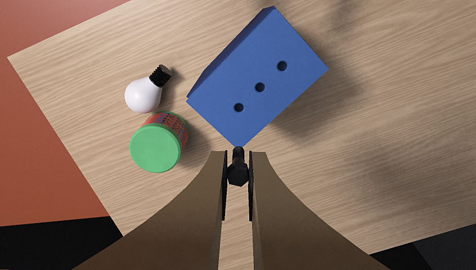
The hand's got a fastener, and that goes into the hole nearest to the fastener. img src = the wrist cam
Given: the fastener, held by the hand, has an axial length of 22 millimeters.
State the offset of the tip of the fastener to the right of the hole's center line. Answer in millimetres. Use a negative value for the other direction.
0
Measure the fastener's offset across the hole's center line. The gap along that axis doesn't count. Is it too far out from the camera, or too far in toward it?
Too far in toward the camera, 6 mm.
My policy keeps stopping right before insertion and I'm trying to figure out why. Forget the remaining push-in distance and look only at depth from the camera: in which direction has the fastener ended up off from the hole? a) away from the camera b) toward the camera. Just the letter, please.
b
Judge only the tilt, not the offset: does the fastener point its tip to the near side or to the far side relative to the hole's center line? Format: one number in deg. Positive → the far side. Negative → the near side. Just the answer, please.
-1
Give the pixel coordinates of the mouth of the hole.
[239, 108]
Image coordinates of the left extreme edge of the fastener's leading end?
[232, 151]
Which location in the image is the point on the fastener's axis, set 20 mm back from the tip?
[238, 174]
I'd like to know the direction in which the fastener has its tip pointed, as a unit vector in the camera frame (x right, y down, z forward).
[0.01, -0.38, 0.93]
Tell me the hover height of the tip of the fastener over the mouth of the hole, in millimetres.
85 mm
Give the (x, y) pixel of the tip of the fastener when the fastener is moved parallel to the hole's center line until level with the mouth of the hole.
[239, 99]
